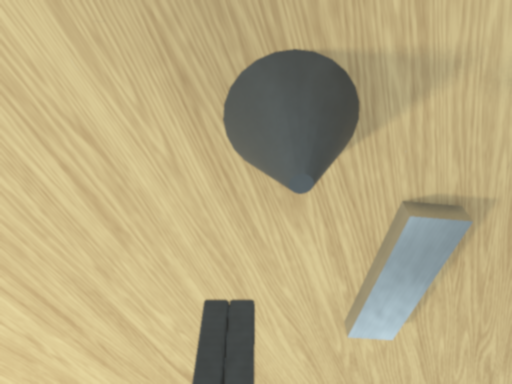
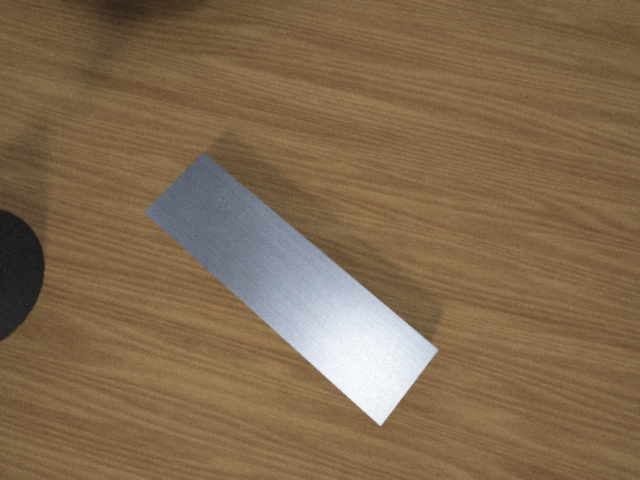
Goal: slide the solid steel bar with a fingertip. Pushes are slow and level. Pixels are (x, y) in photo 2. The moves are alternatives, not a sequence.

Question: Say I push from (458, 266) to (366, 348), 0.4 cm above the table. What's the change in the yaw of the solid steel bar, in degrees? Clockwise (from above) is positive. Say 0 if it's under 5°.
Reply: 17

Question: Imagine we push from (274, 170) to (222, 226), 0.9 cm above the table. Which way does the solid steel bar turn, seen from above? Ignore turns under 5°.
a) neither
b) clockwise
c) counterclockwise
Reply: c

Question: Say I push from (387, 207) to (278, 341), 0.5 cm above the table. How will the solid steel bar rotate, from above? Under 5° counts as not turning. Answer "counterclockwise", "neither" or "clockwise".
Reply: clockwise

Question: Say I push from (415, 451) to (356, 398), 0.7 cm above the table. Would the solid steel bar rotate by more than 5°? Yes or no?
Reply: No

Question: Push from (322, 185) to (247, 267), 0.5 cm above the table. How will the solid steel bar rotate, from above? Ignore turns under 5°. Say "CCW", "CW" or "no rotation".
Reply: CCW

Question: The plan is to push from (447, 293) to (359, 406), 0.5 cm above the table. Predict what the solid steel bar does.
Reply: It slides, and turns clockwise by about 30° (seen from above).

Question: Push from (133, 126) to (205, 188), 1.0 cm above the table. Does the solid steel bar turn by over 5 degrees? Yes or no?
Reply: No

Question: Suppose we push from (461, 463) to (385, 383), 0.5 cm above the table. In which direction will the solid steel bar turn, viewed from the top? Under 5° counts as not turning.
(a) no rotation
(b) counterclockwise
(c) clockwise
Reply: a

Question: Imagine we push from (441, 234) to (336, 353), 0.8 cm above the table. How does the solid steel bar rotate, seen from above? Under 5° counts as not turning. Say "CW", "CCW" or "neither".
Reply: CW

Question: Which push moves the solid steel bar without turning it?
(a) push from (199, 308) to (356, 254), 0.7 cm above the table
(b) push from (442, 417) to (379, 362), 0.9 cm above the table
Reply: (b)

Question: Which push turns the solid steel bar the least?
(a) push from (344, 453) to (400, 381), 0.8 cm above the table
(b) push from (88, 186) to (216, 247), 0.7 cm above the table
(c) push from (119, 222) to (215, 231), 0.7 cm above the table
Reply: (b)
